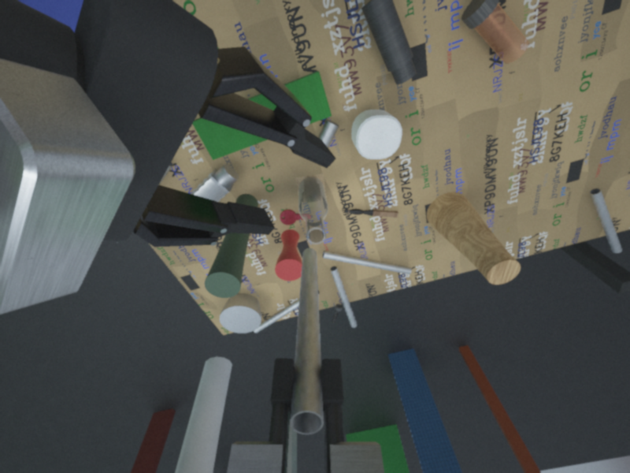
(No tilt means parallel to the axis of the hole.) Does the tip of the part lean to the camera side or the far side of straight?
It leans to the far side, by 9°.

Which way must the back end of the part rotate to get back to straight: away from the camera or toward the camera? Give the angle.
Away from the camera, 9°

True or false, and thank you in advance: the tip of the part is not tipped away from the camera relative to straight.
False

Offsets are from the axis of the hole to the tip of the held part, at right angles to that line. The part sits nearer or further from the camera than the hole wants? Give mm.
Further, 1.7 mm.

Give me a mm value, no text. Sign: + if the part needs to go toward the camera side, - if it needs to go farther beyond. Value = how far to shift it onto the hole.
1.7

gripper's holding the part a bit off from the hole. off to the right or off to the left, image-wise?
to the left

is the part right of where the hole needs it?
no

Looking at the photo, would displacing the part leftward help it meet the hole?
No
